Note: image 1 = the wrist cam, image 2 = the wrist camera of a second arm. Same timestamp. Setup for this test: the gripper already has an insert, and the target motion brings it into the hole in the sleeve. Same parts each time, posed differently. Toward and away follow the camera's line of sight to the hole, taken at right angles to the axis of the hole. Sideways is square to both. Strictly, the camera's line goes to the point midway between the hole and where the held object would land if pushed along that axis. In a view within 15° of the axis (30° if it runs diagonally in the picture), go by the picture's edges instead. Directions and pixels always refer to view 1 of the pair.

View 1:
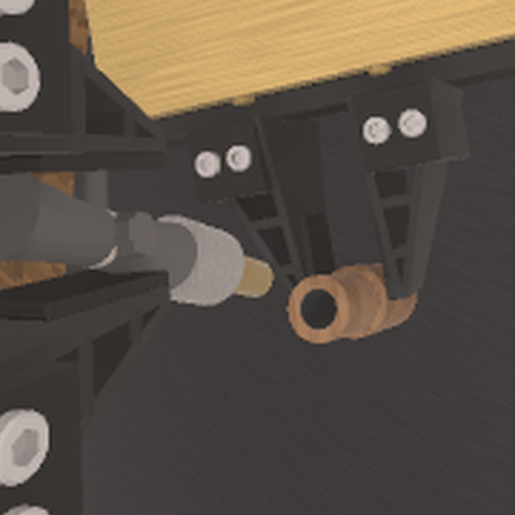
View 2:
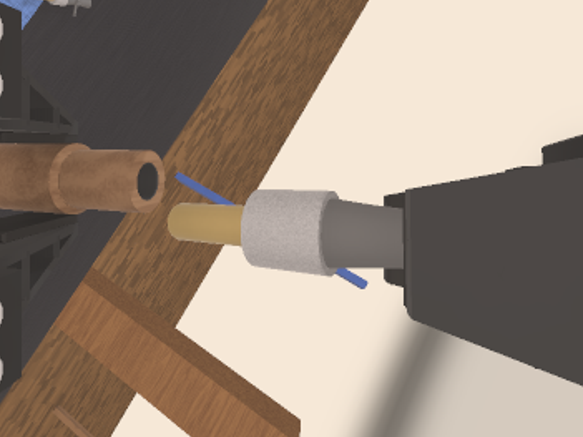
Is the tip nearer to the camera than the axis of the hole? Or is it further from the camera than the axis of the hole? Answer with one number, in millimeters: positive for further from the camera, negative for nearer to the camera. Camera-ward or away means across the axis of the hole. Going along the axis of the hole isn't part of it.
6.4
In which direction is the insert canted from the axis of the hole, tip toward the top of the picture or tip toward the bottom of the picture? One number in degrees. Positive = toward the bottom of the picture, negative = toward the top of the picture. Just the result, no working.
9.1
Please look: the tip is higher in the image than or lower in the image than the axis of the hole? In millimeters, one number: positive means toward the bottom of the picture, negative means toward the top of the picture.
-7.5

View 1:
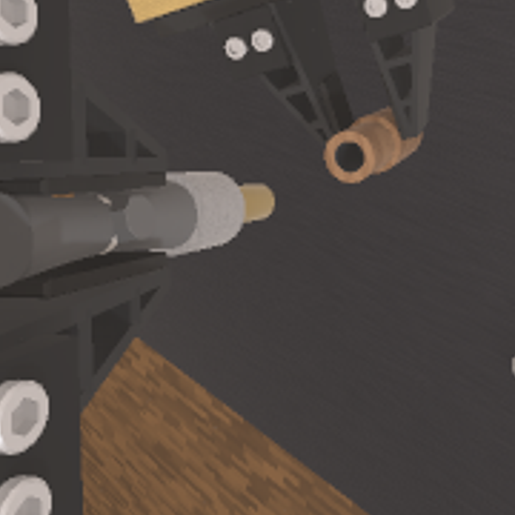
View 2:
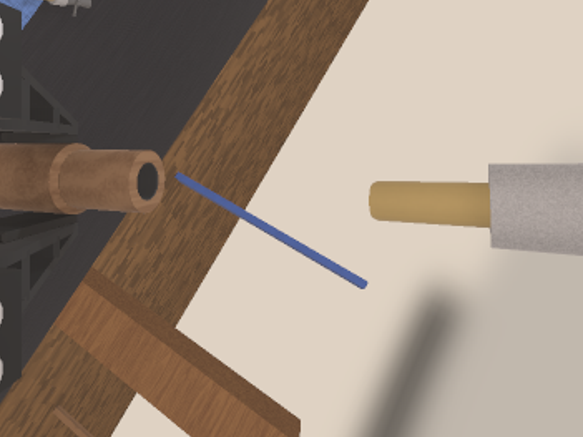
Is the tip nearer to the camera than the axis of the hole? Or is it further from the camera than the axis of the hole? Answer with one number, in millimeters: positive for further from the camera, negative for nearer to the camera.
1.7
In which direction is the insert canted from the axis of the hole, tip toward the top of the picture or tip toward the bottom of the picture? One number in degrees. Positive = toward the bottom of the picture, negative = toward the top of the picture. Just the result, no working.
9.2

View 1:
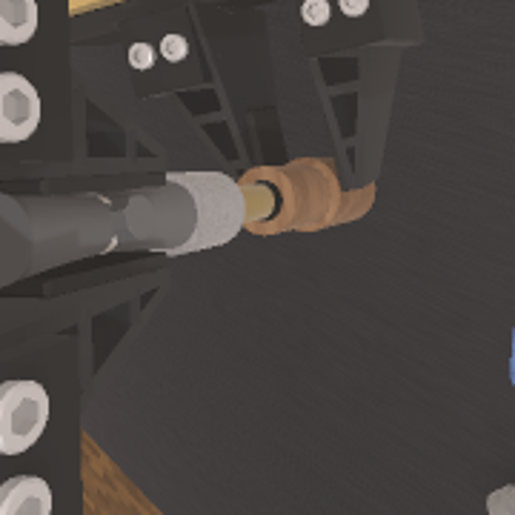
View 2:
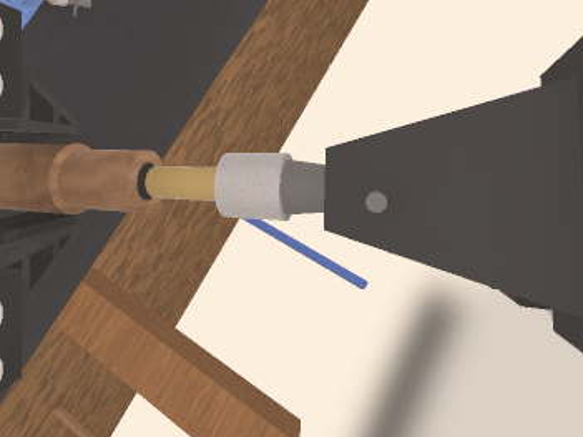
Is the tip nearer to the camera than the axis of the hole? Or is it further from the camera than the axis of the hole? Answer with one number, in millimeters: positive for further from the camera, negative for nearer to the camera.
0.0
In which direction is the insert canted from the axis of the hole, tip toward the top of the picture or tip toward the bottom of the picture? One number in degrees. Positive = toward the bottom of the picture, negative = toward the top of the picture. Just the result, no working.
0.0
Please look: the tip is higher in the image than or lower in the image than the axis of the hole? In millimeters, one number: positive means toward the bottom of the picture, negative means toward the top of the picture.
0.0

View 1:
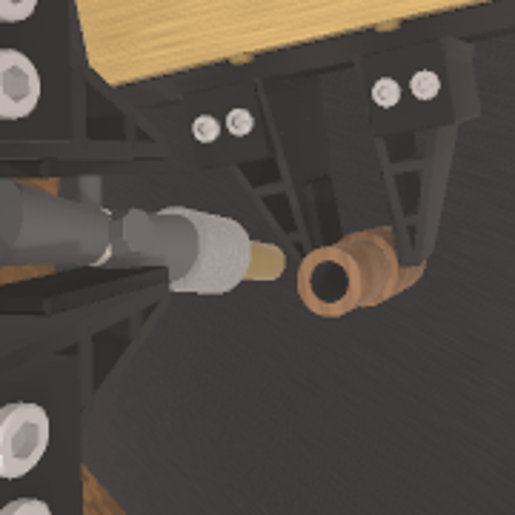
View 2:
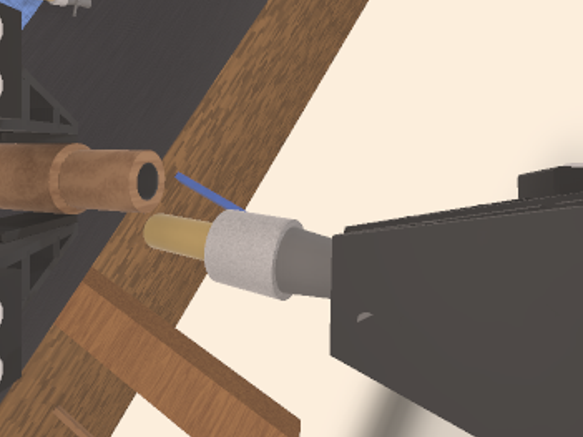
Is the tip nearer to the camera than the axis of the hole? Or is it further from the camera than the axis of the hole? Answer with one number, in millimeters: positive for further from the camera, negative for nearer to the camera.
8.1
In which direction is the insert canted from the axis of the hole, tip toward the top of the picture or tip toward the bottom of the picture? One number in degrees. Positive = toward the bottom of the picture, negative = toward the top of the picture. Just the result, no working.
11.6
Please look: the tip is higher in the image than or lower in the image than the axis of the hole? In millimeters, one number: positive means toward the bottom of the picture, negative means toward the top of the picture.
-6.6

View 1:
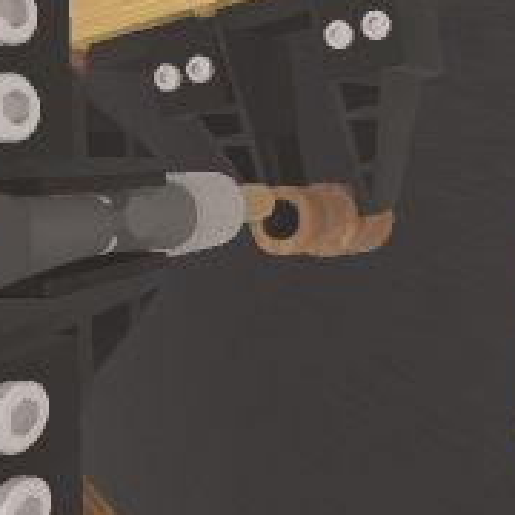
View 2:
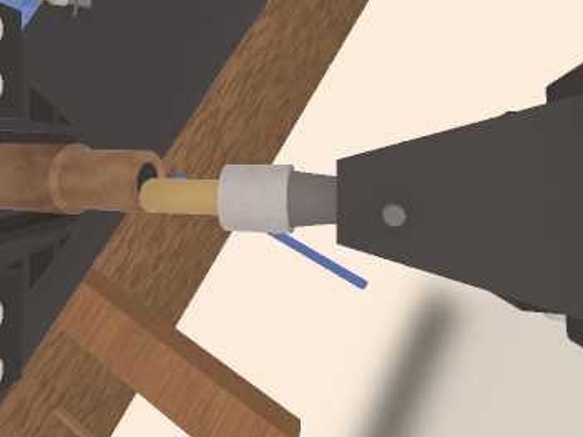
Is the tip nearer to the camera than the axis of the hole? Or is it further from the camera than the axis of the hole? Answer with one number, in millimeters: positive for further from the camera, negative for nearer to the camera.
3.1
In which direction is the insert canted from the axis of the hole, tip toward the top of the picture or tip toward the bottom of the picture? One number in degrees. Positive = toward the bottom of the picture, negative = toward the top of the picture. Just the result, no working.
-5.0
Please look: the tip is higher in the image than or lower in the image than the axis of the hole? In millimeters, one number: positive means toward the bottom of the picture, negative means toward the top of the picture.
-3.6
